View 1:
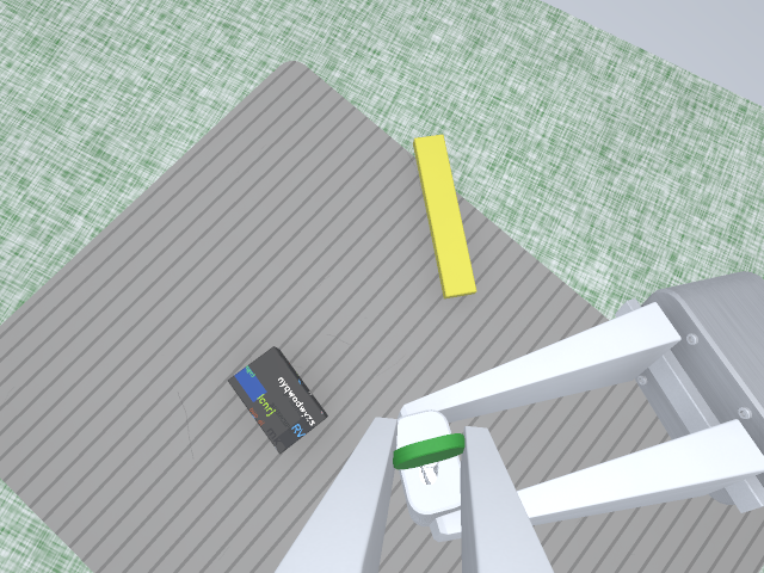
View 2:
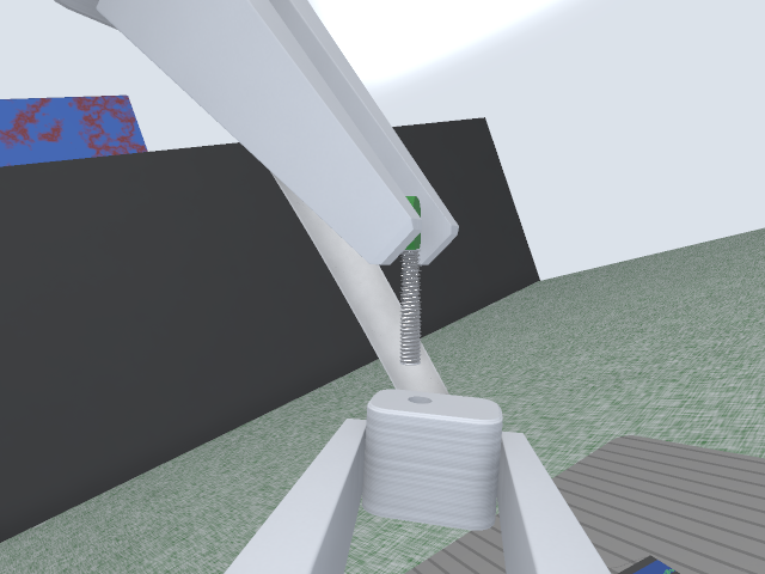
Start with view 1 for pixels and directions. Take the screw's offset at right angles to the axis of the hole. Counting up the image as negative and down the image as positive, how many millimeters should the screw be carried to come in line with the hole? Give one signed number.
-3.6 mm

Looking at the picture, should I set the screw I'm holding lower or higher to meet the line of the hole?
higher

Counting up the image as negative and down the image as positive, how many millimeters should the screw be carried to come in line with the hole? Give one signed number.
-3.6 mm

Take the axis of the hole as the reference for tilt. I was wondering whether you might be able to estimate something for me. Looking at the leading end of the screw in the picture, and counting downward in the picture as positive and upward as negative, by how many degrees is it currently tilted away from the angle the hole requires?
-4°
